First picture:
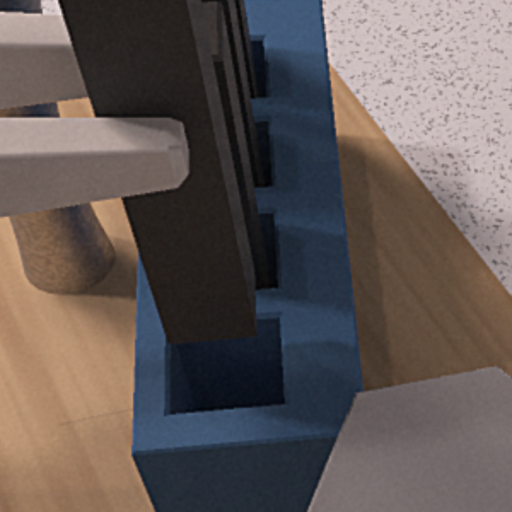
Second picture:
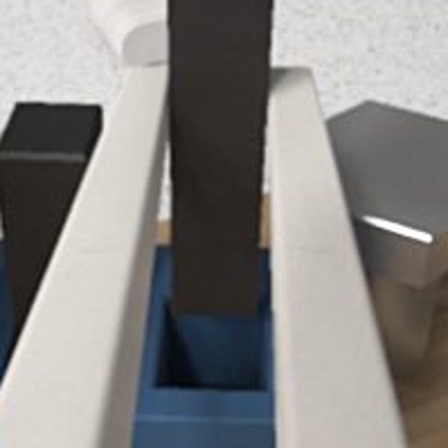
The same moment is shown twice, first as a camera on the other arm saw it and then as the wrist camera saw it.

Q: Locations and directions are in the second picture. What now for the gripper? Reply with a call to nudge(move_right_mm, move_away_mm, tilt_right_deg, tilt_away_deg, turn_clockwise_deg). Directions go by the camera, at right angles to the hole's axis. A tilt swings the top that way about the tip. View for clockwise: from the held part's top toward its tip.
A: nudge(0.1, 0.0, 0, 0, 0)
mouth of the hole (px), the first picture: (225, 362)
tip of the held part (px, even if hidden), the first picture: (213, 309)
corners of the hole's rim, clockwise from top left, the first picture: (169, 323), (279, 314), (284, 401), (168, 412)
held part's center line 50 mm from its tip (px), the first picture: (144, 40)
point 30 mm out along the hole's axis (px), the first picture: (194, 237)
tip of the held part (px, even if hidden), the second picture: (215, 285)
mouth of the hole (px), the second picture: (214, 339)
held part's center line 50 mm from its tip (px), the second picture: (220, 39)
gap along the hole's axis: 13.5 mm
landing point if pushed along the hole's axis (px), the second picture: (213, 338)
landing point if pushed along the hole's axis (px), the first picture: (225, 361)
